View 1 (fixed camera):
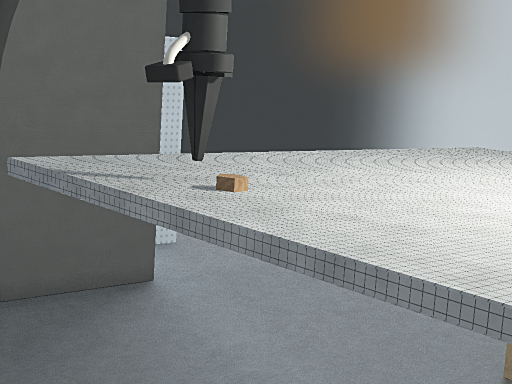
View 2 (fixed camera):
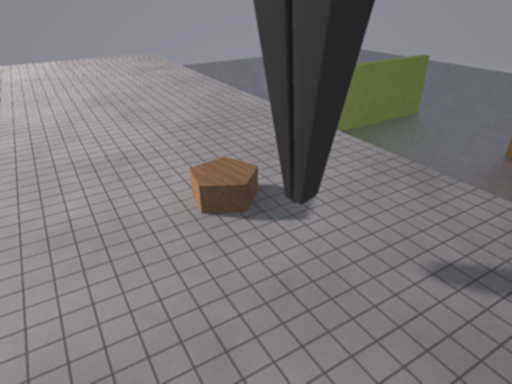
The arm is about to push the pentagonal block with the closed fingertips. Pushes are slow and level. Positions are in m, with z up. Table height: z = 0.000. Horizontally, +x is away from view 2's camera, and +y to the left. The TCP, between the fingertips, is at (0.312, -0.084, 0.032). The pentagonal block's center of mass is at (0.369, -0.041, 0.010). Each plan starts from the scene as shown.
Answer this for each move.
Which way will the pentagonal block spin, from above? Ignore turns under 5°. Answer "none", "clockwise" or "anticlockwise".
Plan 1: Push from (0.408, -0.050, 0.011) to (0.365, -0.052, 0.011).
clockwise
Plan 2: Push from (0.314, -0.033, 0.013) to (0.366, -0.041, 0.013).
none
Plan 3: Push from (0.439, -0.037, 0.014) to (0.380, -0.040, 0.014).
none
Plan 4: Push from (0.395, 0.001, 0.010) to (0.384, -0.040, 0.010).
clockwise
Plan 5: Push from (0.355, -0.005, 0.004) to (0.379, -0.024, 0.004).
clockwise
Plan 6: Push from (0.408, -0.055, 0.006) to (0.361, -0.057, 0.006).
clockwise
